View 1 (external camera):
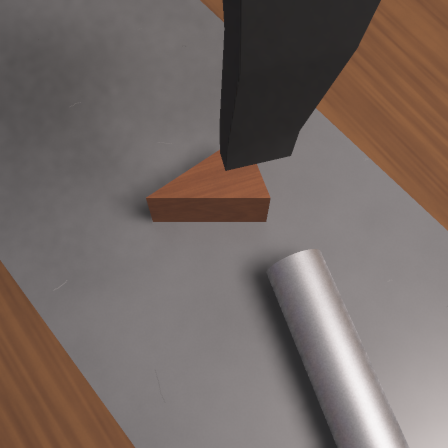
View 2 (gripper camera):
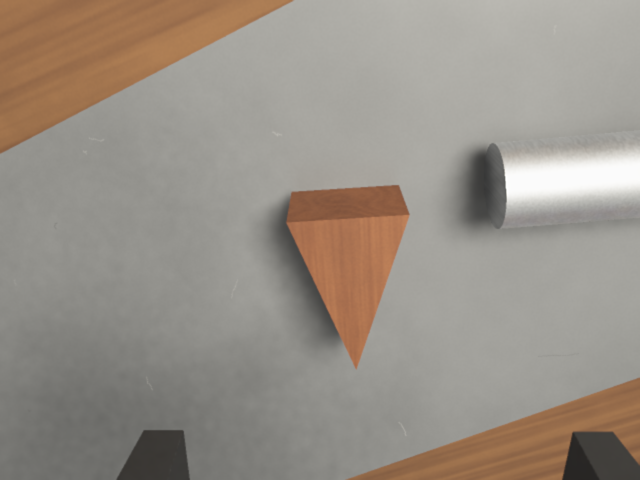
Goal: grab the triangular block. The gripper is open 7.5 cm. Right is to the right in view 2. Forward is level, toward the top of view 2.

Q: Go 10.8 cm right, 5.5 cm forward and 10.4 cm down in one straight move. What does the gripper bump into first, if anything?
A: The steel rod
